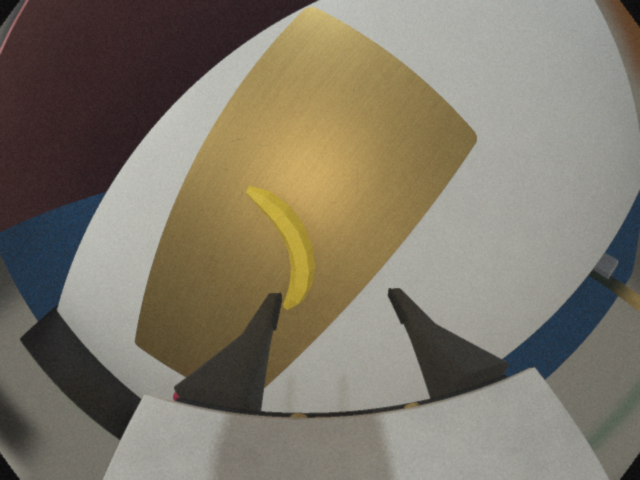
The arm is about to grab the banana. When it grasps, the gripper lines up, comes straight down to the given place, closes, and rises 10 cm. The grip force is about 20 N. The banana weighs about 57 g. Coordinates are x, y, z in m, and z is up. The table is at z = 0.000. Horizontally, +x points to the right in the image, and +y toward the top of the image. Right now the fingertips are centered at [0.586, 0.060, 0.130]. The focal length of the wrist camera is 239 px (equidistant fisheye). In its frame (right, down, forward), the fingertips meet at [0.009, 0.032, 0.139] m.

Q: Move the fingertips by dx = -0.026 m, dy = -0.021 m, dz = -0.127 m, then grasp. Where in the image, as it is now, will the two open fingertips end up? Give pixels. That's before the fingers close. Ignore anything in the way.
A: [273, 248] and [330, 247]

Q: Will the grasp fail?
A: No.
